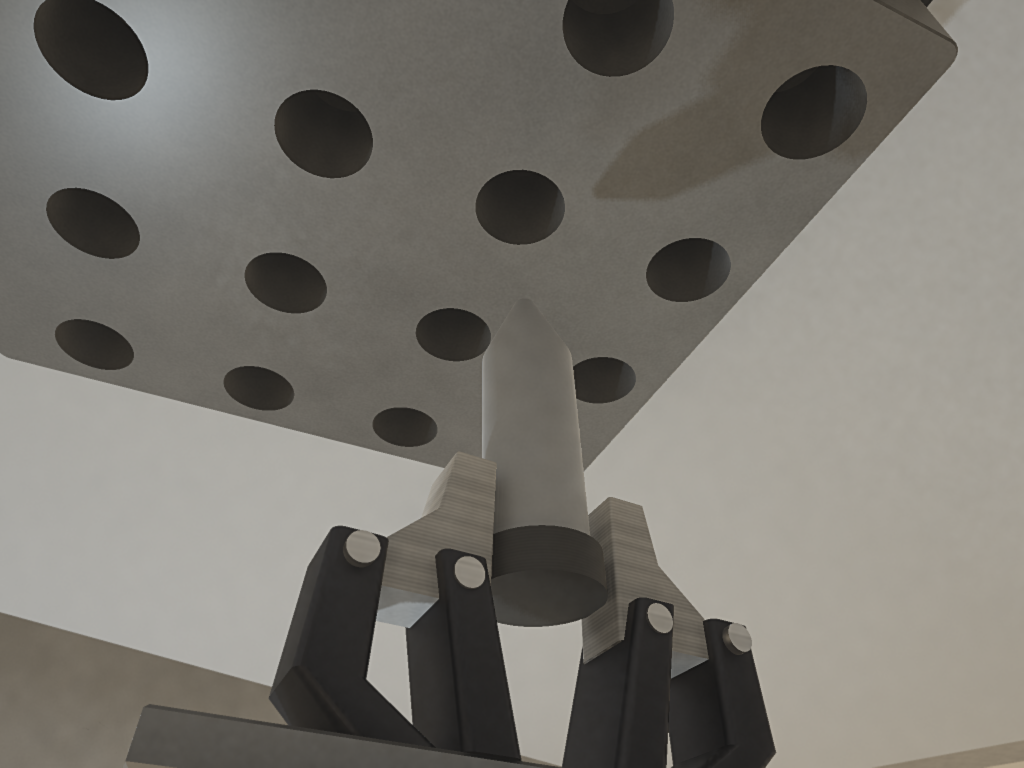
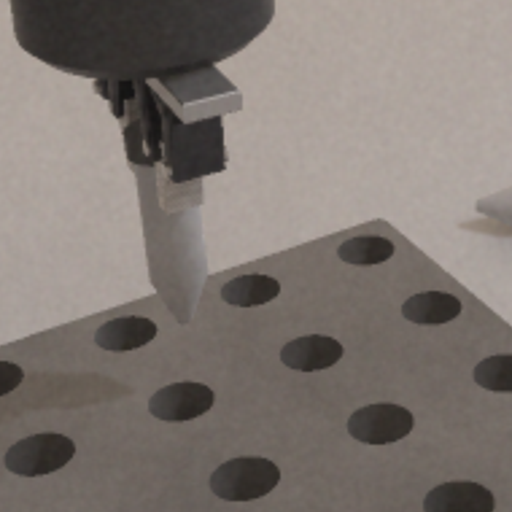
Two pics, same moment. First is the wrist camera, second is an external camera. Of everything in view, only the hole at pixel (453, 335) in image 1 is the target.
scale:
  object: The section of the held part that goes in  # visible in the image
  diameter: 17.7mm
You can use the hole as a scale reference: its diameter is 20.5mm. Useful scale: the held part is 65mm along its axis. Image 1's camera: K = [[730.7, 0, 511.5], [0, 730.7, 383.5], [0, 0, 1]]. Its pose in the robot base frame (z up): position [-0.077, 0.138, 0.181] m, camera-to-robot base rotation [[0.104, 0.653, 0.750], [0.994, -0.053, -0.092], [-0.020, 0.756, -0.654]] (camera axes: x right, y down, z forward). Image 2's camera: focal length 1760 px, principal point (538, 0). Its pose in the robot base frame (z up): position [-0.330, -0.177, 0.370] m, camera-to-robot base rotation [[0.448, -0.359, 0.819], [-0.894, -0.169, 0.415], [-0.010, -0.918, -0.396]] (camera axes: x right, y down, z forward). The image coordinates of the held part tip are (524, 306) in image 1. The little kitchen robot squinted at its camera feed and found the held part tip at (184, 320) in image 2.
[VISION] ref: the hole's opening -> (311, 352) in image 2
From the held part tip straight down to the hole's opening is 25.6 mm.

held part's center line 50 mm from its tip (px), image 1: (534, 514)

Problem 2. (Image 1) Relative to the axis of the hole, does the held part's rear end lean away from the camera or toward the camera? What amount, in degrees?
away, 1 degree
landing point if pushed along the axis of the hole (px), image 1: (525, 231)
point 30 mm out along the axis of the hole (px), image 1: (444, 423)
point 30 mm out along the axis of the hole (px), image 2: (305, 273)

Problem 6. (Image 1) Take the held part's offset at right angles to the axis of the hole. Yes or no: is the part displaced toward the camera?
Yes

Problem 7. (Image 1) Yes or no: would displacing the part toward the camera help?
No
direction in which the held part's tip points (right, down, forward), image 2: [0.04, 0.93, 0.36]
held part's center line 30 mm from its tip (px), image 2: (173, 233)
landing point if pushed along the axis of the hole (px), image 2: (192, 389)

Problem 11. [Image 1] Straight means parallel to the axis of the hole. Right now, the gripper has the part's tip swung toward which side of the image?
Left
